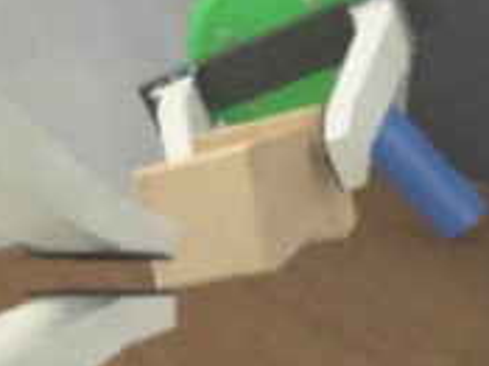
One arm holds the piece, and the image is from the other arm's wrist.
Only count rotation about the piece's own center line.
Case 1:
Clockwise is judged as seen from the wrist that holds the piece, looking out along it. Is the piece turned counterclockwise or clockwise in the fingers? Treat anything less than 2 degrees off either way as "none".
Counterclockwise
